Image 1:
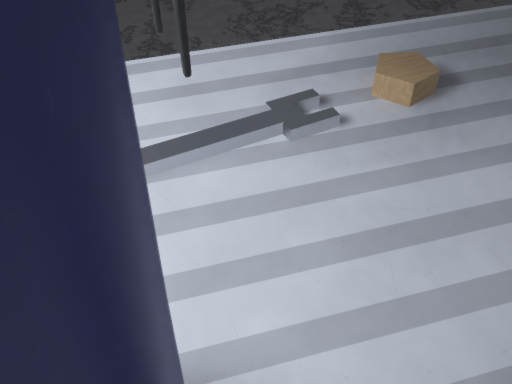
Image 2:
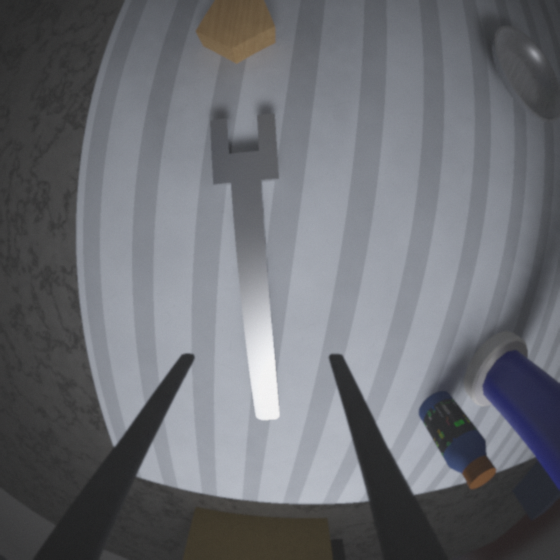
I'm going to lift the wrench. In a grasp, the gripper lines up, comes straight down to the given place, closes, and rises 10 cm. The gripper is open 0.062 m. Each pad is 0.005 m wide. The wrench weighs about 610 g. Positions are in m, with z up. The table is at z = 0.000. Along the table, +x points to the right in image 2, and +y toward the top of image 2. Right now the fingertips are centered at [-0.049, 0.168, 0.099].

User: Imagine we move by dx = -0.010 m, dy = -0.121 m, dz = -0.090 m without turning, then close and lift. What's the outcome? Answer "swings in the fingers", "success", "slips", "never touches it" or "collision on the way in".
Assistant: slips

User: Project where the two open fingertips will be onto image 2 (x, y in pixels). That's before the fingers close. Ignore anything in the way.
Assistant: [228, 415] and [293, 416]

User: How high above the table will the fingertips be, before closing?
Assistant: 0.009 m

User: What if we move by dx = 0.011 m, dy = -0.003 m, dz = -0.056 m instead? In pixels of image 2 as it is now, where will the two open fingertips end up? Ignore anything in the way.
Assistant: [235, 318] and [330, 317]

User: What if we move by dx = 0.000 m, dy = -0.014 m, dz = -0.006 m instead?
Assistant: [201, 373] and [324, 373]

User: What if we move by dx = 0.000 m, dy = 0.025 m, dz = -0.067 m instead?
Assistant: [220, 271] and [314, 270]

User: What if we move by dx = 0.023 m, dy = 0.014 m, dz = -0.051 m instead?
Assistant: [252, 294] and [353, 293]
